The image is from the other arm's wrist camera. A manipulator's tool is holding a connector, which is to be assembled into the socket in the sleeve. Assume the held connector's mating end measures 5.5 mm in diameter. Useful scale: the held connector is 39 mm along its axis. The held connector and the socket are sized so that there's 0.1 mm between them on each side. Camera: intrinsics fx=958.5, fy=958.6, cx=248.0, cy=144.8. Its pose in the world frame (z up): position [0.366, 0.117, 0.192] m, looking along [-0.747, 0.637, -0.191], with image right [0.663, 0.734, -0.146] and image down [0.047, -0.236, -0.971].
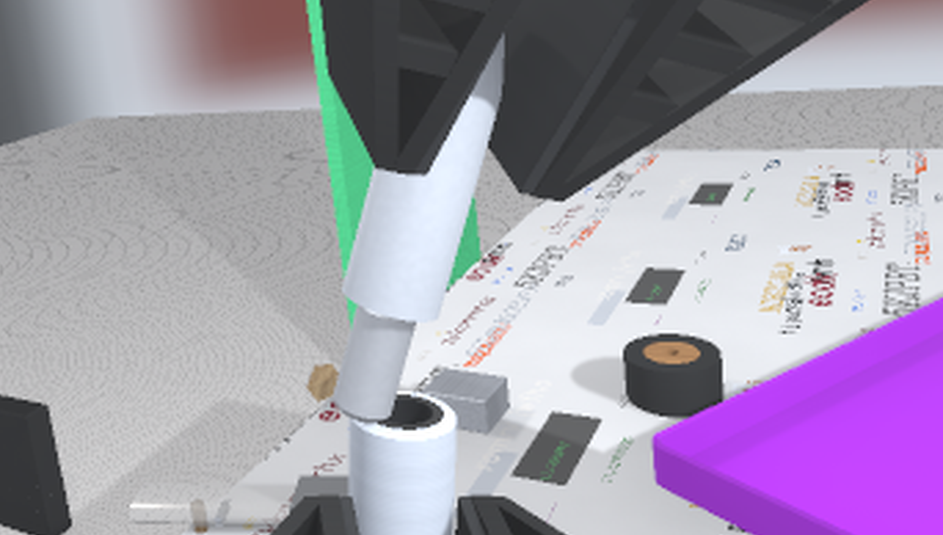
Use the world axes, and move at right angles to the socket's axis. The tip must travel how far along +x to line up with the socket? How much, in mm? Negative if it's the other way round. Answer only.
+1

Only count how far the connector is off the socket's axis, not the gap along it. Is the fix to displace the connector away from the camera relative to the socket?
Yes

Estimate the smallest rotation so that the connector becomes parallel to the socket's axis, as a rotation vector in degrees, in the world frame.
[10, -9, 0]

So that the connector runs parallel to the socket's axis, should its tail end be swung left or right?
left

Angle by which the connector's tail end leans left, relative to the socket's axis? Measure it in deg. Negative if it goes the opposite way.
-14

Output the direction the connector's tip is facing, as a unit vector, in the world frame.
[-0.23, -0.29, -0.93]
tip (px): [359, 412]
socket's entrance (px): [402, 411]
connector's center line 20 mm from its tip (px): [416, 206]
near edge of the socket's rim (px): [403, 424]
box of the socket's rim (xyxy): [372, 398, 433, 425]
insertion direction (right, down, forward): [0.00, 0.99, 0.16]
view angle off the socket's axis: 65 deg
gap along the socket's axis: 1 mm
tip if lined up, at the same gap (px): [403, 399]
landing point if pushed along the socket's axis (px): [359, 425]
